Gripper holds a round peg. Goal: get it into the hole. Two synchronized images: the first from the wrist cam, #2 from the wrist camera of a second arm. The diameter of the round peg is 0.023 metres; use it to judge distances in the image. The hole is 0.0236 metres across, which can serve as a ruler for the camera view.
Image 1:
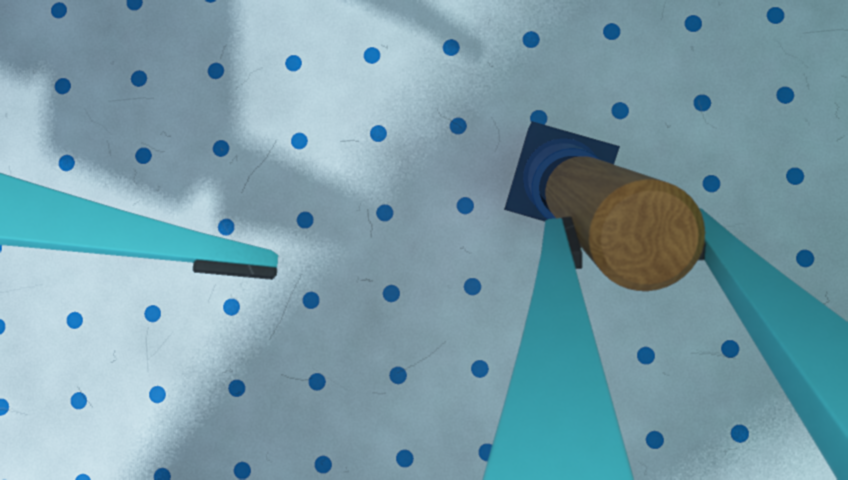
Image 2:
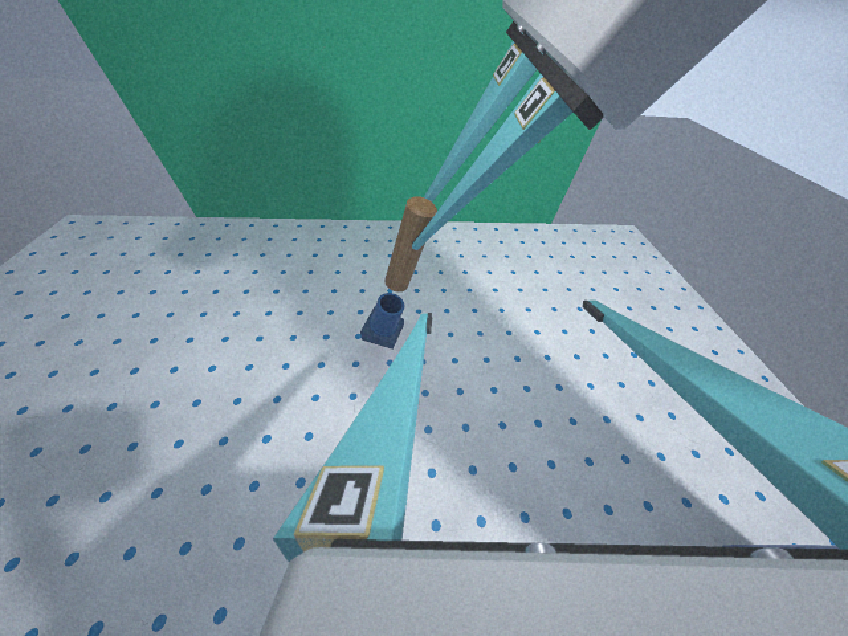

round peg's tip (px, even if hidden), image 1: [580, 191]
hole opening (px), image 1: [571, 187]
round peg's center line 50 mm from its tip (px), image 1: [612, 213]
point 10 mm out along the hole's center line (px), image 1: [573, 190]
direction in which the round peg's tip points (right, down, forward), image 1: [0.07, -0.18, 0.98]
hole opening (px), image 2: [391, 303]
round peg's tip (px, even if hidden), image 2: [396, 284]
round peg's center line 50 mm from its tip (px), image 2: [410, 243]
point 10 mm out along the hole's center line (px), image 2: [393, 298]
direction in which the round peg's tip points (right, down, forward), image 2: [-0.30, 0.57, 0.76]
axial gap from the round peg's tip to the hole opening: 32.0 mm
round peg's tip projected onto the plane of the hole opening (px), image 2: [389, 303]
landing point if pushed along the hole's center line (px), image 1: [571, 181]

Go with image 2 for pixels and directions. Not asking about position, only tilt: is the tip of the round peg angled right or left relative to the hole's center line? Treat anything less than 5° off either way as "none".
none

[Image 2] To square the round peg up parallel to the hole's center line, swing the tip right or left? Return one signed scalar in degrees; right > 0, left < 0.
-0.9

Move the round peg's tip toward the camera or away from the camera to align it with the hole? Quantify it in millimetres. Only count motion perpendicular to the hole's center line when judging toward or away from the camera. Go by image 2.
away, 0.5 mm

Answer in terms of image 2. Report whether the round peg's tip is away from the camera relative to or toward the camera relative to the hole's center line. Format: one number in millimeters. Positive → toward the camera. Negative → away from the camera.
+0.5

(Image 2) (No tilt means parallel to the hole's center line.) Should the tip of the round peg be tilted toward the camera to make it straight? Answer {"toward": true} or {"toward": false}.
{"toward": false}

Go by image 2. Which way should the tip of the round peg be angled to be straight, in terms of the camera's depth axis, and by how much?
Away from the camera, 2.7°

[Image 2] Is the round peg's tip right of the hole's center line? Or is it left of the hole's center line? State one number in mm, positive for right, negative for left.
-2.2
